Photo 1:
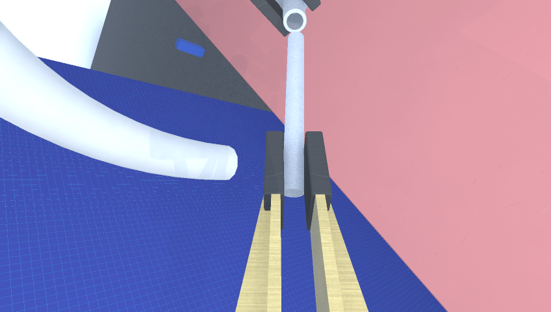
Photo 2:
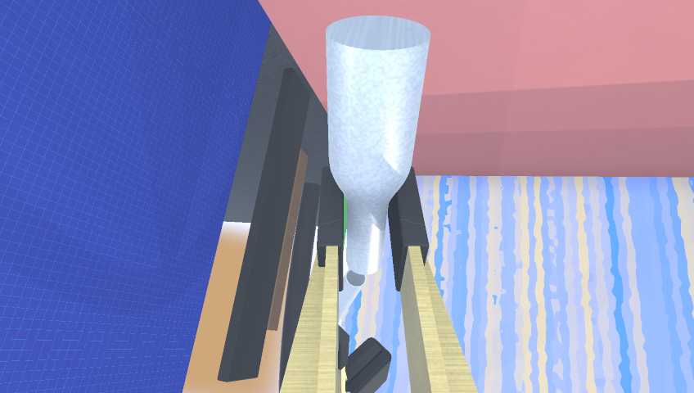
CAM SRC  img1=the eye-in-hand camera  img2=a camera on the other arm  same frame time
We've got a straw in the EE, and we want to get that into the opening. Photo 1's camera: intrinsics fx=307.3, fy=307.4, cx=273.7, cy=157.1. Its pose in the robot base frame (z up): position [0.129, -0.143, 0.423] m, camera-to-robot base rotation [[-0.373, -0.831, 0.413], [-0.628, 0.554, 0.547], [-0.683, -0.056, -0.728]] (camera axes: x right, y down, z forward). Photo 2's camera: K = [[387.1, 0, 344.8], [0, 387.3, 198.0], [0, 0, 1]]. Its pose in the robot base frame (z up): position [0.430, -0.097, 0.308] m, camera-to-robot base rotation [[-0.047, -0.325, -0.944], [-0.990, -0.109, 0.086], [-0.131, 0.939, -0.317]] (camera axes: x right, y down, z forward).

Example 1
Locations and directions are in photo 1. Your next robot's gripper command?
Tilt the straw's rear end 5 degrees right and 17 degrees closer to the camera, pivoting on its leading end. Move the straw 4 mm closer to the camera. Then push it straight in.

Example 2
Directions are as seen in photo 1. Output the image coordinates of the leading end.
(296,38)

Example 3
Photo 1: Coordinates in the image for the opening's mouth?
(294,21)

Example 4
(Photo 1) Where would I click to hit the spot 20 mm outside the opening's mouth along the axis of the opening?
(296,33)

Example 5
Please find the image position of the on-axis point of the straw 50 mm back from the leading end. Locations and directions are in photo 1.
(294,104)

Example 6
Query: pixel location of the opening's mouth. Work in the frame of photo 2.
(363,261)

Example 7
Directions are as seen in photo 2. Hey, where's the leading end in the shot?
(355,277)

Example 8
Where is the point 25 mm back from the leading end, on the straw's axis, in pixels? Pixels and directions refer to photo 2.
(342,299)

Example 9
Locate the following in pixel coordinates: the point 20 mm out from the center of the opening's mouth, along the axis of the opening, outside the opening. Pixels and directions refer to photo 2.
(362,290)

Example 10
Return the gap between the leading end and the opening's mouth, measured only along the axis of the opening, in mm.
15 mm

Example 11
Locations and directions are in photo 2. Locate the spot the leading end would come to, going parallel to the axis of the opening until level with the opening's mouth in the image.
(356,254)

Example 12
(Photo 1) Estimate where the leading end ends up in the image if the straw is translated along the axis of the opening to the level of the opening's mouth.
(295,28)

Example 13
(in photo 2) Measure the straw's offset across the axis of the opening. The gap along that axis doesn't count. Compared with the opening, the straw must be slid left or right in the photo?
Right

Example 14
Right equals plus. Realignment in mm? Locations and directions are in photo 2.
3 mm
